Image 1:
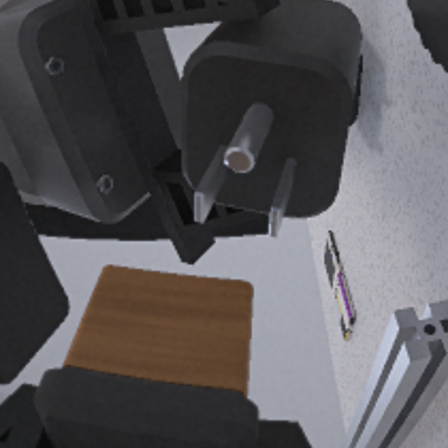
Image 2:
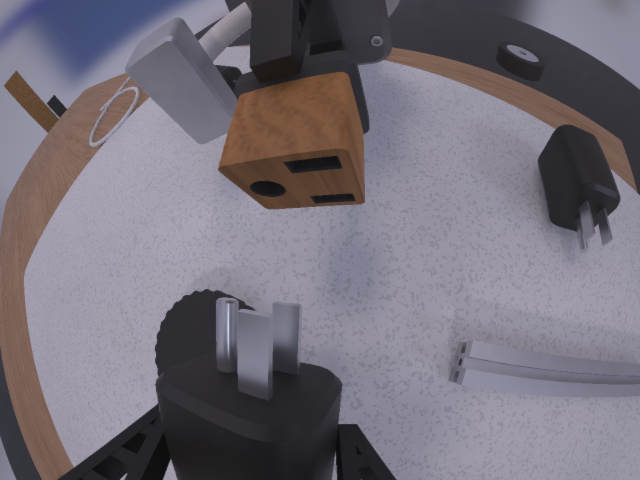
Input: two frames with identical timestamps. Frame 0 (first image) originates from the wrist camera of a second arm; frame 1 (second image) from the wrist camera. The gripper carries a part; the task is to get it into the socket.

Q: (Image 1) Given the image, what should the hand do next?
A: Tilt the part's back end 8.8° left and 4.0° away from the camera, pivoting on its tip. Shift the part 4.4 mm left and 11.2 mm away from the camera. Then slide it straight in.
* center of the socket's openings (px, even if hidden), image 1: (179, 330)
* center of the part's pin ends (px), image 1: (236, 192)
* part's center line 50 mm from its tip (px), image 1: (290, 71)
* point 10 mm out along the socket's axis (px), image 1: (189, 283)
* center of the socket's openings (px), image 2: (296, 186)
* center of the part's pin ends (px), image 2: (250, 303)
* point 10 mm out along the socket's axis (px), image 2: (291, 240)
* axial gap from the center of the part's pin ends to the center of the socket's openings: 21.1 mm
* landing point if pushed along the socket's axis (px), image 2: (261, 203)
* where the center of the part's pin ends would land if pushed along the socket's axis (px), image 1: (222, 282)

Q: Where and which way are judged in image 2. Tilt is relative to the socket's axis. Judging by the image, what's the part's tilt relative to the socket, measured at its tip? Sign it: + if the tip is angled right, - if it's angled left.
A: -2.1°

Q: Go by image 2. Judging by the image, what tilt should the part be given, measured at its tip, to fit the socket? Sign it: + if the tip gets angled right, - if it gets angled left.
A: 2.1°

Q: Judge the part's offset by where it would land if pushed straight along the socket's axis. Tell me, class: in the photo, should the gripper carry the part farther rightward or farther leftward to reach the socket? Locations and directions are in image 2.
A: It should carry it farther rightward.

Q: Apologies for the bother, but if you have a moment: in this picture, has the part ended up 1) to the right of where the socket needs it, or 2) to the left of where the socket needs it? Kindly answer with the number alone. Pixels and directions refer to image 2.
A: 2
